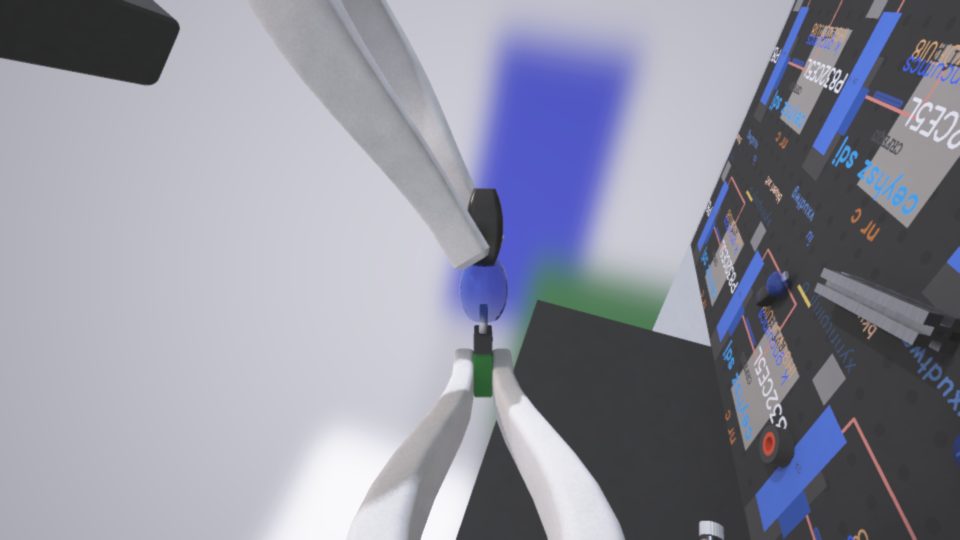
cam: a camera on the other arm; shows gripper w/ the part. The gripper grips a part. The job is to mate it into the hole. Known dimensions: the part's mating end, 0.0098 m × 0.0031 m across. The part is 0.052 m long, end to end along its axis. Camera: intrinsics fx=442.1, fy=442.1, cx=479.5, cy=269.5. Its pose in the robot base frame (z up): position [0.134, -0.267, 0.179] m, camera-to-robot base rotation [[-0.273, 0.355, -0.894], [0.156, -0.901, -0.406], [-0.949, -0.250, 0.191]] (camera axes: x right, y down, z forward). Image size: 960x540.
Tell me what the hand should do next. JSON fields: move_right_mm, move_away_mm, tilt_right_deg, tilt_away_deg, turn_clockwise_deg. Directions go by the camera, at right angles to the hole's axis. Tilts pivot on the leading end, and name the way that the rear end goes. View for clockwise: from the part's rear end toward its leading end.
{"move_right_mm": -0.1, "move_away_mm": 0.0, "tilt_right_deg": 0, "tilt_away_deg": 0, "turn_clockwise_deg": 0}

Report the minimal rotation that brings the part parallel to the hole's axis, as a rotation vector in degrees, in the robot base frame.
[0, 0, 0]

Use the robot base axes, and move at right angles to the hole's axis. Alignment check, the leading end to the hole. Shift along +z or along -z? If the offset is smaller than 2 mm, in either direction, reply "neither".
neither

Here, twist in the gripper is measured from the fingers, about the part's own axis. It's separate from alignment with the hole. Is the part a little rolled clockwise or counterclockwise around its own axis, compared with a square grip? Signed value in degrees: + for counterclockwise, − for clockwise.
14.5

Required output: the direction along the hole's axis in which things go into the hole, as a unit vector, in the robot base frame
[0.18, -0.96, -0.21]

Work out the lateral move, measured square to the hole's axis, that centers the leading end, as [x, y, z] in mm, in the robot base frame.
[0.0, 0.0, 0.1]

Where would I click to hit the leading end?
(483, 329)

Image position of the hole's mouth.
(483, 330)

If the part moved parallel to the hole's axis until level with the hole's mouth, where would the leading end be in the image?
(483, 330)

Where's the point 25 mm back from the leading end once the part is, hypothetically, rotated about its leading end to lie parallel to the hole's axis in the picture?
(483, 263)

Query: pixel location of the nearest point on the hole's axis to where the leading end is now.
(483, 329)
